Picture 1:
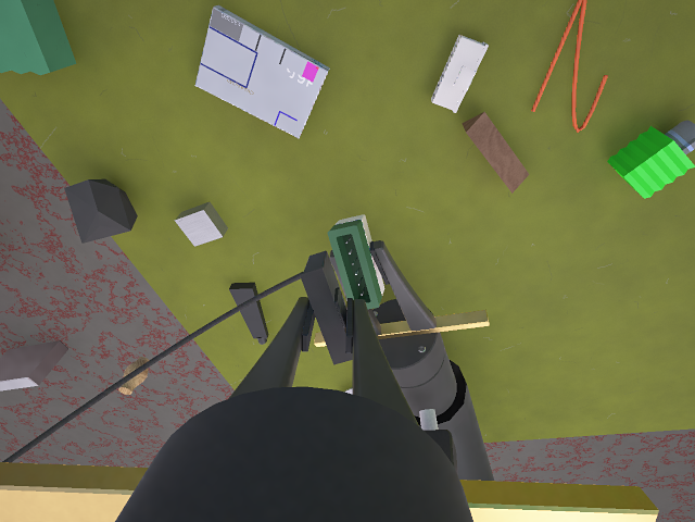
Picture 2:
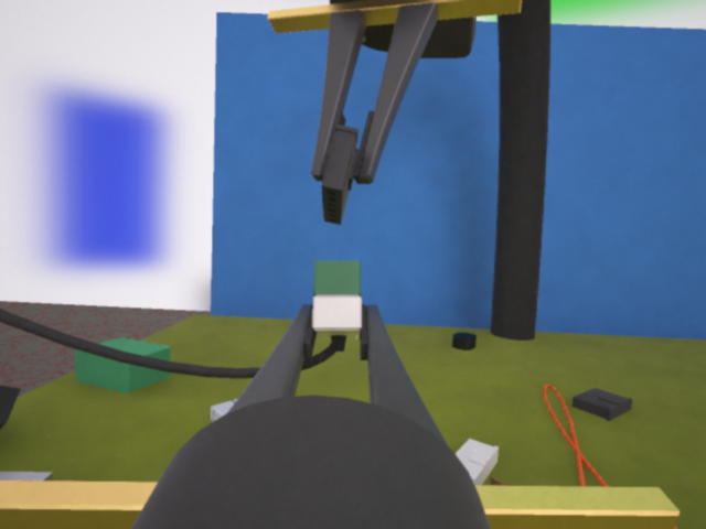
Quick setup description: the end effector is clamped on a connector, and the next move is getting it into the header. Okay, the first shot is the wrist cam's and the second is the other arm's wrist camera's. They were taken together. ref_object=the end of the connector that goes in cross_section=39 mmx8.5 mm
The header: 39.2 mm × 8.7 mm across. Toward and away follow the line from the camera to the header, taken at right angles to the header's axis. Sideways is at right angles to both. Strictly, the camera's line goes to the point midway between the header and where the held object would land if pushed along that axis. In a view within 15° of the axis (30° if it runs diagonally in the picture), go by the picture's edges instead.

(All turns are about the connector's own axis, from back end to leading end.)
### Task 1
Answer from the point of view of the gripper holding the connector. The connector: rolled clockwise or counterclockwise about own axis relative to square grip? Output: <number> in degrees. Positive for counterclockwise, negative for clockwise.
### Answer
+20

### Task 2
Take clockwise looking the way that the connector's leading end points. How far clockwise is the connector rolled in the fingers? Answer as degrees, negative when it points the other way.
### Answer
-20

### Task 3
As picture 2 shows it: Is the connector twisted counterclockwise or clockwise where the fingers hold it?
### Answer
clockwise
